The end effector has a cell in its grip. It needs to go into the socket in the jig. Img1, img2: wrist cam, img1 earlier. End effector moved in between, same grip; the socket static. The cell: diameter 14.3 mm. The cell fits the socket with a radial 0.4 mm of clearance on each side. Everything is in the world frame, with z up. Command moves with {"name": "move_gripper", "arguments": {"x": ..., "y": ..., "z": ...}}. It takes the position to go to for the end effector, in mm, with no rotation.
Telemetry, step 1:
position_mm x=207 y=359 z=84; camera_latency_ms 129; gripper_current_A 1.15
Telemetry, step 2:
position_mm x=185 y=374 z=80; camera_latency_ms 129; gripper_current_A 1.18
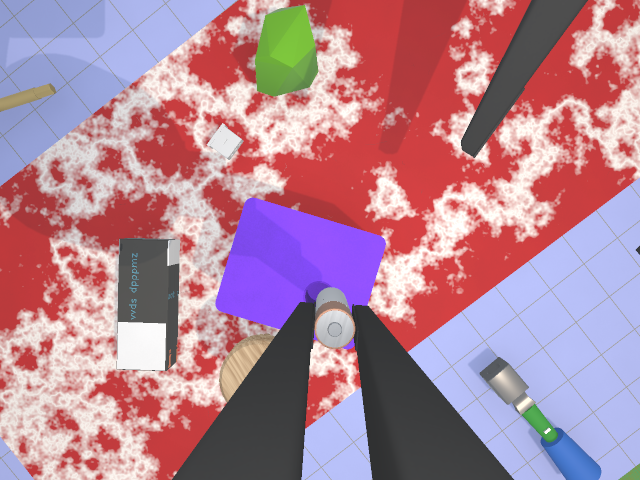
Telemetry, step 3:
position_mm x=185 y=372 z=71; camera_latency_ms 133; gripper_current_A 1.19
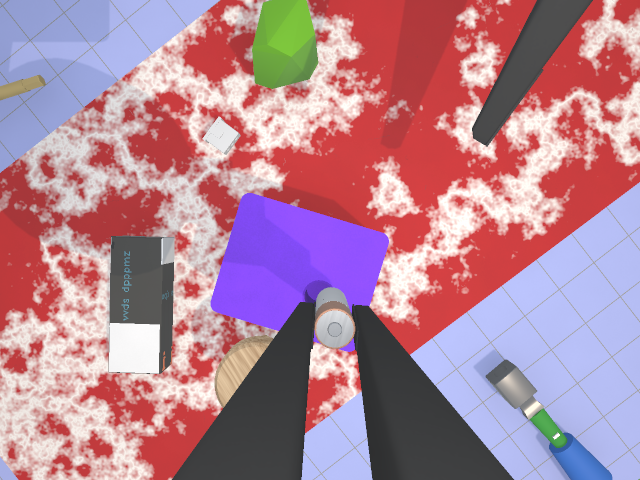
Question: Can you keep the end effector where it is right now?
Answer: {"name": "move_gripper", "arguments": {"x": 185, "y": 372, "z": 71}}
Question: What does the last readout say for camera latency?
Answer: 133 ms
